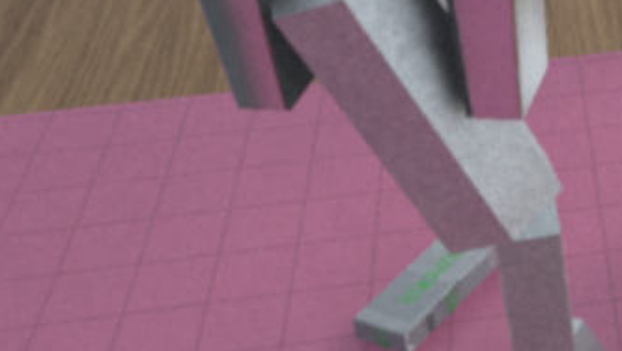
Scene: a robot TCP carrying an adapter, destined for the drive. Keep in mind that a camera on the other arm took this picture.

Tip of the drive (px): (524, 219)
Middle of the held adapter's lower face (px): (500, 205)
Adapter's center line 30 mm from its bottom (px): (383, 37)
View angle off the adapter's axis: 58°
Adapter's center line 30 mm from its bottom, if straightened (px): (469, 14)
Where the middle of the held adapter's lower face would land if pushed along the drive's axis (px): (506, 239)
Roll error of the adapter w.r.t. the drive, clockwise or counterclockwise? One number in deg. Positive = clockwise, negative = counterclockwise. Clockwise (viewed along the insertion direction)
-8
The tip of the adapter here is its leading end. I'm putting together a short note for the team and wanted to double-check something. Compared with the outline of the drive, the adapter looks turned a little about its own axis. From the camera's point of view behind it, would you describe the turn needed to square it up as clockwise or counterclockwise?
Clockwise
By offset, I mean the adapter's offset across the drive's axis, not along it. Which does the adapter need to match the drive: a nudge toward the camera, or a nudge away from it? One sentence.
It needs a nudge away from the camera.
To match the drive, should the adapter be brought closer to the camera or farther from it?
Farther
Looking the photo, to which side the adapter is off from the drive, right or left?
Left
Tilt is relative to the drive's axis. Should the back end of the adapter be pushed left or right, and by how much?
Right, 21°
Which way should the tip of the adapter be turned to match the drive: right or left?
Left
